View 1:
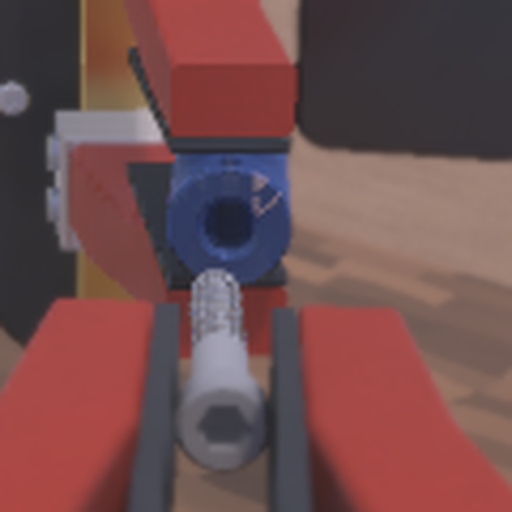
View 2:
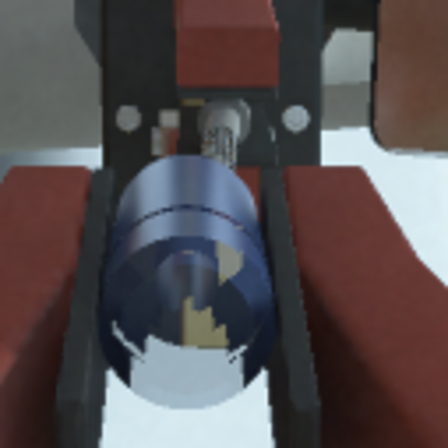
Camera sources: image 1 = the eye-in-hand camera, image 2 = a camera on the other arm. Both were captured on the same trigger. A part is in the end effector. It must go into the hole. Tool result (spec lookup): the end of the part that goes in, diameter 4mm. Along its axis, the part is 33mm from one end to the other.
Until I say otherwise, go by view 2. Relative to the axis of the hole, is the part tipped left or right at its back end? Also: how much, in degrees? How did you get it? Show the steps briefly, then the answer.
Leading end at (213, 175)
30 mm back along its center line: (223, 122)
If it were straight, that would be at (209, 129)
The difference has a component of 14.2 px right
At about 8.52 px/mm, that's 14.2 / 8.52 = 1.7 mm
Its back end leans asin(1.7 / 30) = 3° that way, so its leading end points left
So: right, 3 degrees

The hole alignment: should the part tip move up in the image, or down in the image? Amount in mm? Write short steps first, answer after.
Leading end at (213, 175), hole at (186, 222)
Gap along the axis ≈ 27.2 mm
Pushed straight in, it lands at (218, 233)
Its miss has a component of 10.9 px down in the image
Scale that way ≈ 11.68 px/mm
Offset = 10.9 / 11.68 = 0.9 mm
So: up, 0.9 mm
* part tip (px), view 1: (215, 293)
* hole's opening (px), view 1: (229, 228)
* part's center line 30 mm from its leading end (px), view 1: (222, 414)
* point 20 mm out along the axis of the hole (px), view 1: (227, 296)
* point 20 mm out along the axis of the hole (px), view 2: (186, 179)
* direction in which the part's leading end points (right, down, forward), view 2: [-0.06, 0.18, -0.98]
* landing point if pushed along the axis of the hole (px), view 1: (219, 200)
